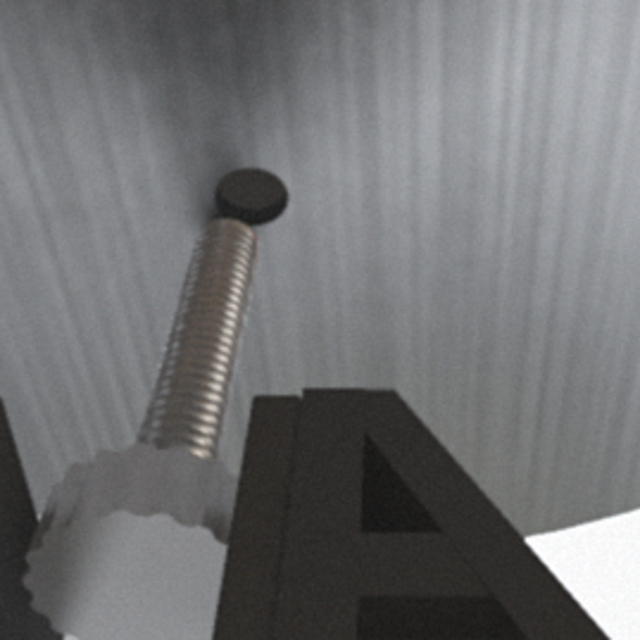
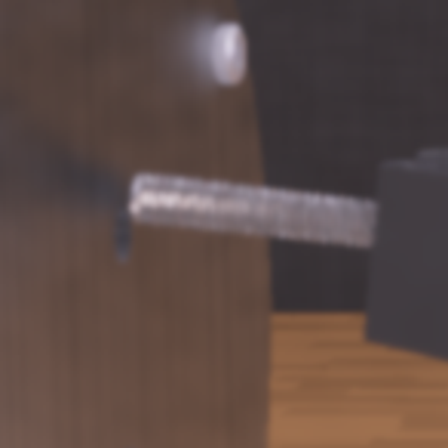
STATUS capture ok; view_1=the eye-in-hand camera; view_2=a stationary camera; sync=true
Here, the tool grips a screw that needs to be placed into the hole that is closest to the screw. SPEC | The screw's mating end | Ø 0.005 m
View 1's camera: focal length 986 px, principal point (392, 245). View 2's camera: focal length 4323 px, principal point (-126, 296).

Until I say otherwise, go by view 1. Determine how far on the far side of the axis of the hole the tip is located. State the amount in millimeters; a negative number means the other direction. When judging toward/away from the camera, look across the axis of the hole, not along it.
3.9

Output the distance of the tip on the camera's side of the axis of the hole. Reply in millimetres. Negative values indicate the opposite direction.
-3.9

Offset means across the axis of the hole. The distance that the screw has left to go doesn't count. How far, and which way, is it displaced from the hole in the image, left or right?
1.5 mm left

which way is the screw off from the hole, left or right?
left

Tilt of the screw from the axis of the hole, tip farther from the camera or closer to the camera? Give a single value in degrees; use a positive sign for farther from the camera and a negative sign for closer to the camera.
6

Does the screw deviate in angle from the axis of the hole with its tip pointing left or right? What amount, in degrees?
right, 5°

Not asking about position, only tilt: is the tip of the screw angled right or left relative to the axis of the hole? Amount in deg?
right, 5°
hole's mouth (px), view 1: (251, 197)
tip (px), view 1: (228, 244)
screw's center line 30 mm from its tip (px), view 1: (148, 570)
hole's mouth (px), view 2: (123, 234)
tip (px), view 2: (137, 197)
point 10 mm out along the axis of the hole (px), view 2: (214, 235)
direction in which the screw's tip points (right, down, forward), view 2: [-0.95, -0.11, 0.30]
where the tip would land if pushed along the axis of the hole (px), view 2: (128, 197)
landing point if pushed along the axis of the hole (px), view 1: (229, 236)

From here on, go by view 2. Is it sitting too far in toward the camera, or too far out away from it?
Too far out away from it

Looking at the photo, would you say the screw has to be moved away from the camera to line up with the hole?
No

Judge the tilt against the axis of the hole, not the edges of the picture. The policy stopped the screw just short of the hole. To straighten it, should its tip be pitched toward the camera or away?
Its tip should be pitched away from the camera.

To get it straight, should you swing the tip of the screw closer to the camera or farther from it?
farther
